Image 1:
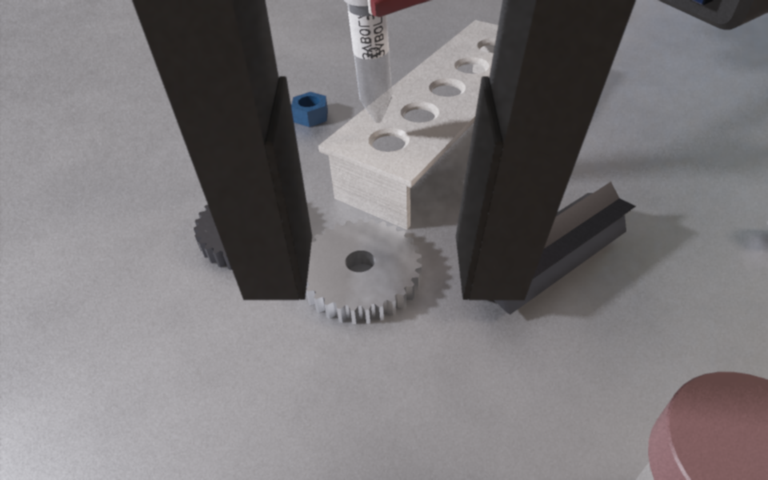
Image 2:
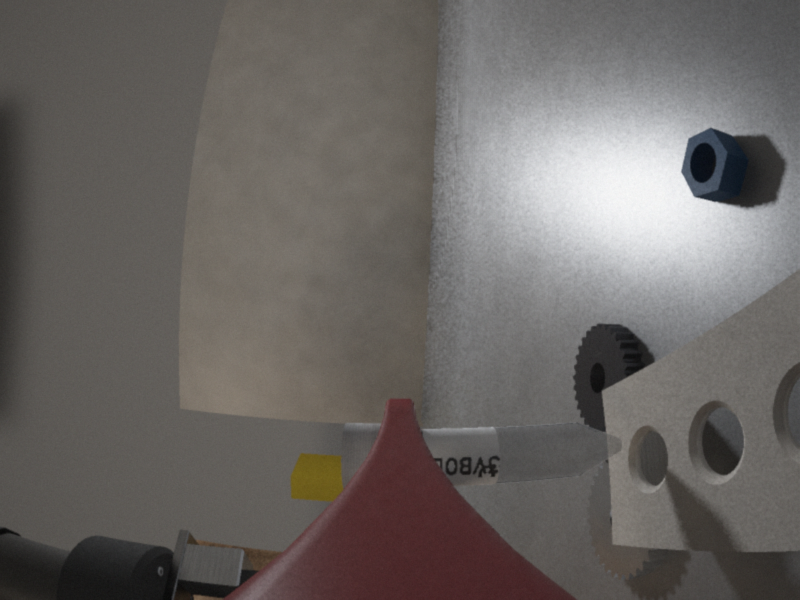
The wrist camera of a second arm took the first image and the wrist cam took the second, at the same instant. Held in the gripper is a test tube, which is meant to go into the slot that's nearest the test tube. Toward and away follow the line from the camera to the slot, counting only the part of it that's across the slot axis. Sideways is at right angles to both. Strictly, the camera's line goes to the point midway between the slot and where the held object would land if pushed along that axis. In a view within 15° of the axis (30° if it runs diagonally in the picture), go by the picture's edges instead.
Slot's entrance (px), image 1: (388, 139)
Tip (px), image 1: (378, 120)
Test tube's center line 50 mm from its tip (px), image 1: (367, 10)
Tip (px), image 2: (619, 444)
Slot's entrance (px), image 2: (646, 459)
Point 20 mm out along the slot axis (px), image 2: (583, 466)
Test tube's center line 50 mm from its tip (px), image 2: (427, 457)
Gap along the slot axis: 8 mm
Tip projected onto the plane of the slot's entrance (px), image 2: (644, 441)
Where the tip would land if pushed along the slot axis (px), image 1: (379, 136)
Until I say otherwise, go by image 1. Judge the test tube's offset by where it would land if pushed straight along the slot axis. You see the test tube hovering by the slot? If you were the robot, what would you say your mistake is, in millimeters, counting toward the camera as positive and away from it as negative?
-2 mm
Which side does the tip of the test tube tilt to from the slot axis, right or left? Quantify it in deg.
Right, 2.1°
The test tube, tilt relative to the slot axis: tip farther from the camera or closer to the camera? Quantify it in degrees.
Farther, 4.4°
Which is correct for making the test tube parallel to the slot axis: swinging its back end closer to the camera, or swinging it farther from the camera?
Farther
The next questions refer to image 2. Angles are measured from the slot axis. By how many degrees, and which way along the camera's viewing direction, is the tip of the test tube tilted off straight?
4.8° toward the camera
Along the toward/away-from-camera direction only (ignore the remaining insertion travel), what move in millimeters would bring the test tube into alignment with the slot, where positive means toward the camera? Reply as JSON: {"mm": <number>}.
{"mm": 1}
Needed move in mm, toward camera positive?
1 mm
